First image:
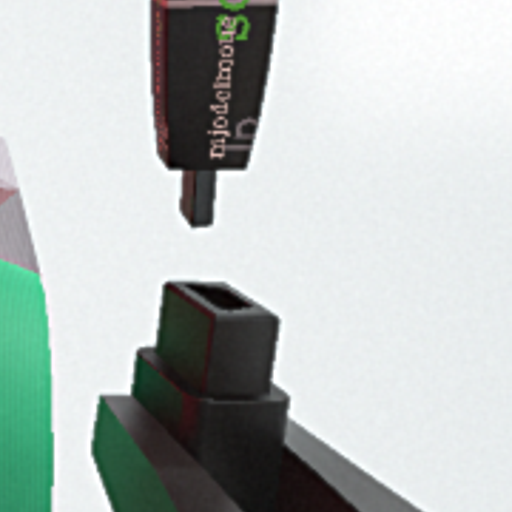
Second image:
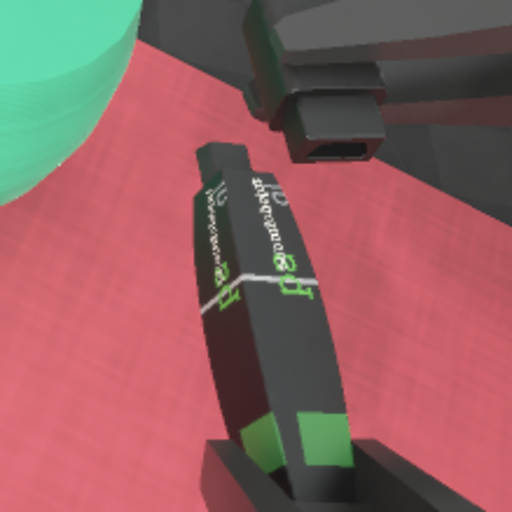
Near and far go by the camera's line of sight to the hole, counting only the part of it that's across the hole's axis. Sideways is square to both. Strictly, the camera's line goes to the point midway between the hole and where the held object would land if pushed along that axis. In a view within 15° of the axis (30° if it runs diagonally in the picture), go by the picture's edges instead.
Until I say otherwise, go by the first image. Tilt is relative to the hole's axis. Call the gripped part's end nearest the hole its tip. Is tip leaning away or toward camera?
away
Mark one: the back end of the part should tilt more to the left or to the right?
right
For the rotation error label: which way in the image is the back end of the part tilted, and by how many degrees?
Left, 3.1°
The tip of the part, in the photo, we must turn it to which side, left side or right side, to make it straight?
left
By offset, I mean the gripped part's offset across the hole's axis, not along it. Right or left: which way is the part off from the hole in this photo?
It's off to the left.
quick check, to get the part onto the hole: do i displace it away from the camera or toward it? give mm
toward the camera, 16.8 mm
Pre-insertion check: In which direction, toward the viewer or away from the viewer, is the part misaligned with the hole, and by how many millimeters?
Away from the viewer, 16.8 mm
